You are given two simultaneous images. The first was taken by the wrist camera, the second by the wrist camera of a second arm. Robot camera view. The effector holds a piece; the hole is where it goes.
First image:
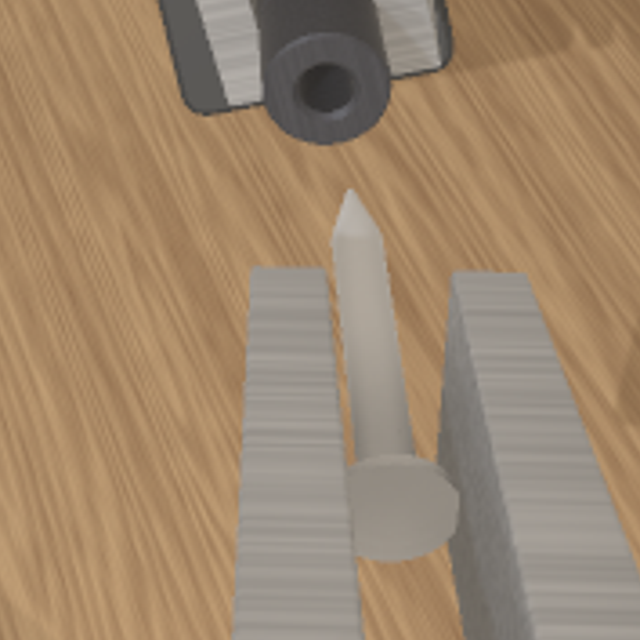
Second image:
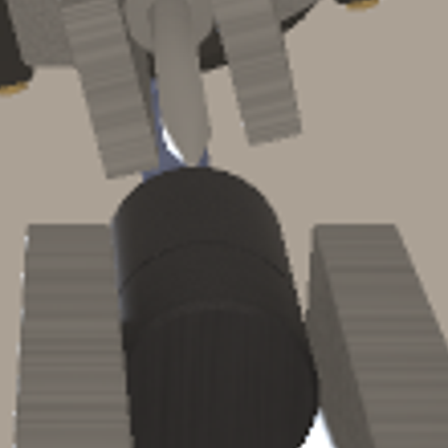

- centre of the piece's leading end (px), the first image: (350, 191)
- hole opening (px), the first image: (326, 91)
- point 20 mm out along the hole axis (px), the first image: (339, 194)
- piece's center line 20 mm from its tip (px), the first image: (369, 338)
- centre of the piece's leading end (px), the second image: (192, 166)
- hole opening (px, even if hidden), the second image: (194, 246)
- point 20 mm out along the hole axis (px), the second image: (180, 151)
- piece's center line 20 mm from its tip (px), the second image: (179, 78)
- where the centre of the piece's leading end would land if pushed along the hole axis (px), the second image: (211, 289)
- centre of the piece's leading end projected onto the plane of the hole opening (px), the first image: (332, 59)
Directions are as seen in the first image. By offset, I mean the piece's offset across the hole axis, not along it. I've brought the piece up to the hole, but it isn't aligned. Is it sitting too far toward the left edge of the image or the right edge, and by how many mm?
The right edge, 1 mm
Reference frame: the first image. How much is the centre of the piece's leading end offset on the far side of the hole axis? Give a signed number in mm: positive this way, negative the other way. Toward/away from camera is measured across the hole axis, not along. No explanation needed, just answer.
-4
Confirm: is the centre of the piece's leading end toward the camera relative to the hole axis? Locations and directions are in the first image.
yes
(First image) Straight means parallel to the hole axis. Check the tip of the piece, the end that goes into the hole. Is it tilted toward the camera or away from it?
Toward the camera
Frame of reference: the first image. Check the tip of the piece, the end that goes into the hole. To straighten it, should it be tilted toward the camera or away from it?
Away from it
